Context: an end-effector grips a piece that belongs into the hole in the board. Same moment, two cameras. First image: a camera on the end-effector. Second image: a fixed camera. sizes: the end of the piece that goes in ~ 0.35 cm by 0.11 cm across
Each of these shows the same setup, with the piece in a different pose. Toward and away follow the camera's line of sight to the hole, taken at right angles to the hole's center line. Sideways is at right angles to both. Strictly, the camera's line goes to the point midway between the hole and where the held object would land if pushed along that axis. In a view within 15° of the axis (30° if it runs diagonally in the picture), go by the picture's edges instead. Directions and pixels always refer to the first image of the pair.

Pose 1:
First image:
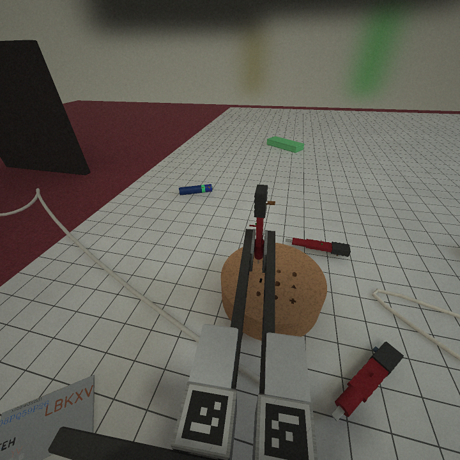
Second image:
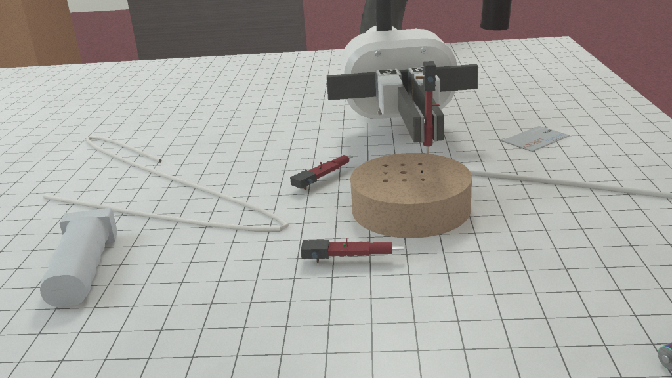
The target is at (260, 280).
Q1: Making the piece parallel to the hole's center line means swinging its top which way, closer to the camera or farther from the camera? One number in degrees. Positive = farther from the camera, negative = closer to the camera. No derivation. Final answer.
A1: 1
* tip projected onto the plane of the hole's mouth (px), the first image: (257, 275)

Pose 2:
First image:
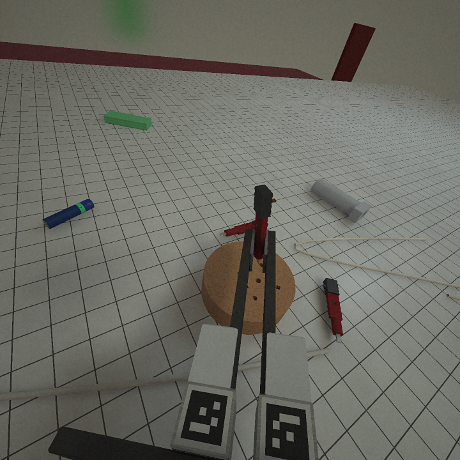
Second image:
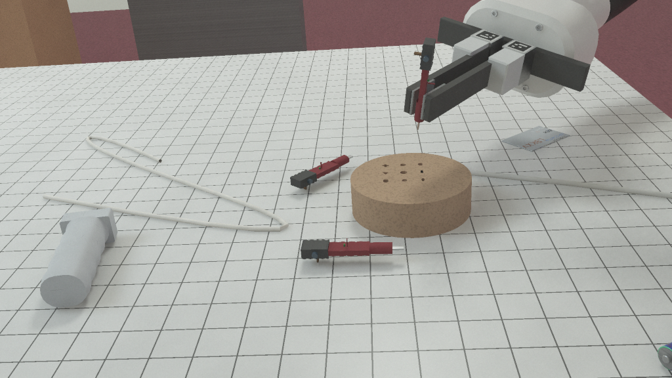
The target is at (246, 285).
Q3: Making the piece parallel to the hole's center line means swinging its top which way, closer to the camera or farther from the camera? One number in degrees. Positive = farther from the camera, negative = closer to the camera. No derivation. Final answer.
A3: -1
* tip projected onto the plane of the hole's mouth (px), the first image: (248, 284)

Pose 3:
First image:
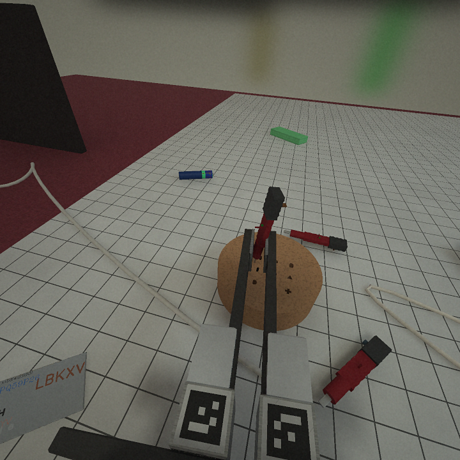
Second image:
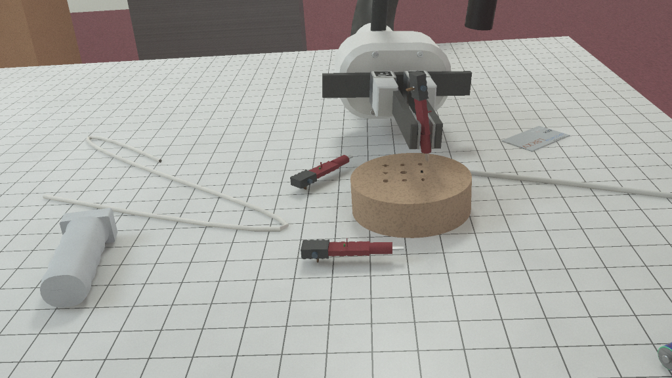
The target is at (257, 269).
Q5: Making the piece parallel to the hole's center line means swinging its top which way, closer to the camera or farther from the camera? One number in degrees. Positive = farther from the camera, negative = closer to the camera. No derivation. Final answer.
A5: 0
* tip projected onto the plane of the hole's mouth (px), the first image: (252, 268)

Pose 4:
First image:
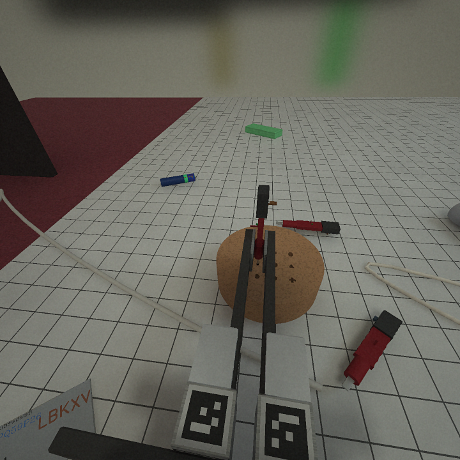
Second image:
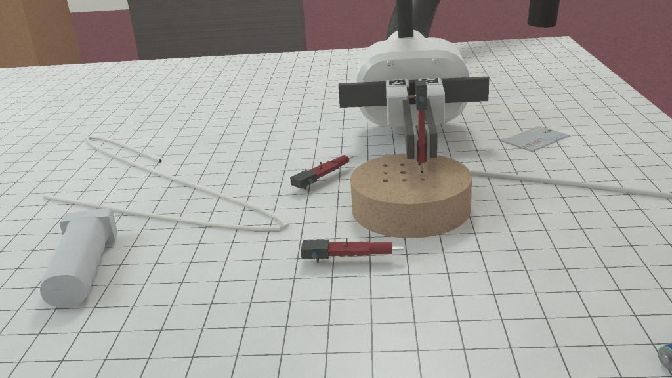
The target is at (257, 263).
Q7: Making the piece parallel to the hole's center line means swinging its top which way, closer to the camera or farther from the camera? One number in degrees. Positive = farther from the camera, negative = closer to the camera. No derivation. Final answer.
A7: 0
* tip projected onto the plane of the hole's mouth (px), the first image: (257, 263)

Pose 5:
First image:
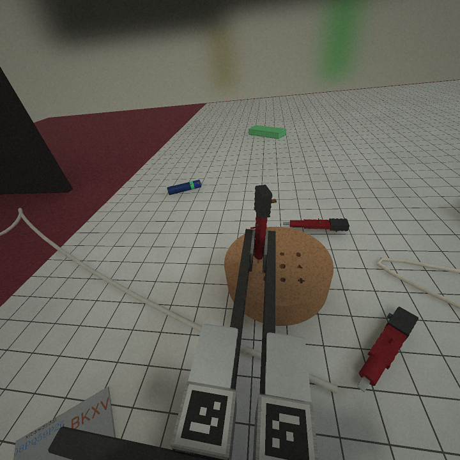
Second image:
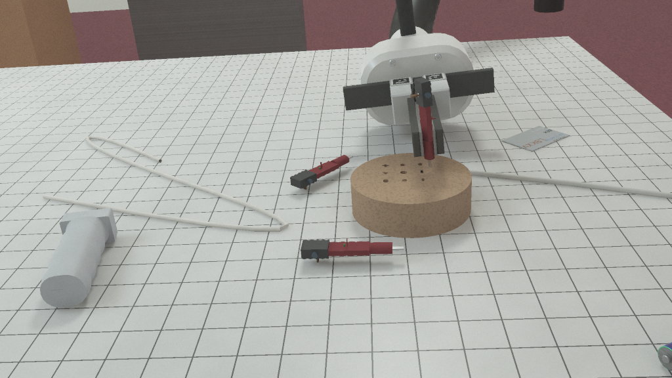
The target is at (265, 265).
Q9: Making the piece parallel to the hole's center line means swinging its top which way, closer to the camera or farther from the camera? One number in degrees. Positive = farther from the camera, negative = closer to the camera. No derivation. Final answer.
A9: 0
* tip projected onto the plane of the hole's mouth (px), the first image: (258, 265)
